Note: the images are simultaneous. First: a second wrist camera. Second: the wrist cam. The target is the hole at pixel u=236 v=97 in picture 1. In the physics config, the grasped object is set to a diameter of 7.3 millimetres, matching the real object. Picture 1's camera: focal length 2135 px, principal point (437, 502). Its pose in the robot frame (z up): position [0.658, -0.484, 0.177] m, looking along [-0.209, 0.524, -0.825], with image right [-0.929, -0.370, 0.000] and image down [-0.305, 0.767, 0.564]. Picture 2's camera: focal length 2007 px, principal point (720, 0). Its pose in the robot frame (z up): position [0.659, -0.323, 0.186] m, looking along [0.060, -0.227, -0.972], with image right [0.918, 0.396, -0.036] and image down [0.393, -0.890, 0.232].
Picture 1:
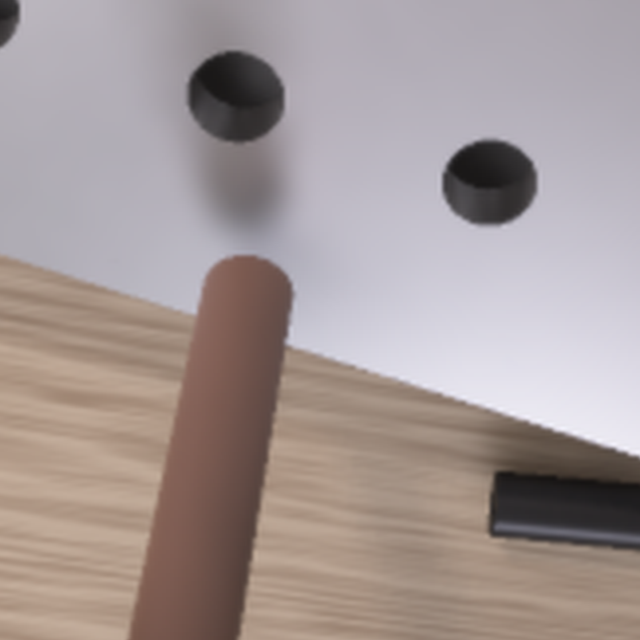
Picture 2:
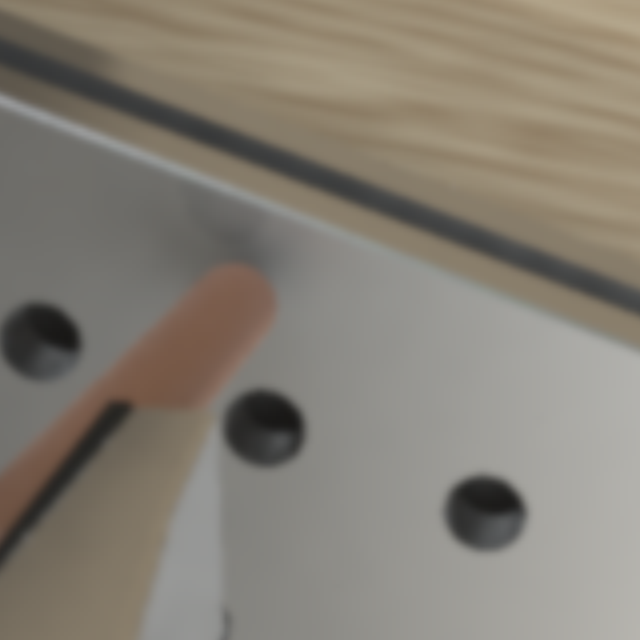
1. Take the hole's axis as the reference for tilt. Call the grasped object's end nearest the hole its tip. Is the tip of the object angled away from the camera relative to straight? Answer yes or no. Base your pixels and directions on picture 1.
no

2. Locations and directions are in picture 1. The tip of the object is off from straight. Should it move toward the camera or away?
away

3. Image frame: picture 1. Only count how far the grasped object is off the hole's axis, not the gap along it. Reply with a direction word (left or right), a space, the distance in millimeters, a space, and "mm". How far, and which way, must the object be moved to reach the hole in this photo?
left 4 mm

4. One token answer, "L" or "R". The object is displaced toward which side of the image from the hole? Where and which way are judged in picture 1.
R

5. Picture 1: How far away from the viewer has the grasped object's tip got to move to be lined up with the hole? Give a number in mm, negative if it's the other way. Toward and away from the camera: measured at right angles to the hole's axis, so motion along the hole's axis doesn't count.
-14

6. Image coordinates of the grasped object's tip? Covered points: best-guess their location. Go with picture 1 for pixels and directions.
(249, 284)

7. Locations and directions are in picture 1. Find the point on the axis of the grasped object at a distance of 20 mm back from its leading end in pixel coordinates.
(219, 445)

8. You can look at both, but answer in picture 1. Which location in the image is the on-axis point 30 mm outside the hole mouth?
(201, 278)

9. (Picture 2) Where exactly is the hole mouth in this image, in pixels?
(264, 428)

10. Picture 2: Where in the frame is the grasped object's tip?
(237, 302)

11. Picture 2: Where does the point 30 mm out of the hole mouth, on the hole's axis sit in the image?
(162, 602)

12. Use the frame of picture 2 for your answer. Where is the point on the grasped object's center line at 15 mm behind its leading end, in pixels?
(194, 349)

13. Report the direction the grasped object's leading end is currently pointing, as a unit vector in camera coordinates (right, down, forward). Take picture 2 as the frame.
[-0.01, -0.10, 1.00]

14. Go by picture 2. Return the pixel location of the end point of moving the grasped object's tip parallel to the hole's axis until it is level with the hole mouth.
(252, 281)

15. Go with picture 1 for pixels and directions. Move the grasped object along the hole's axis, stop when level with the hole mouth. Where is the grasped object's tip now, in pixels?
(254, 256)
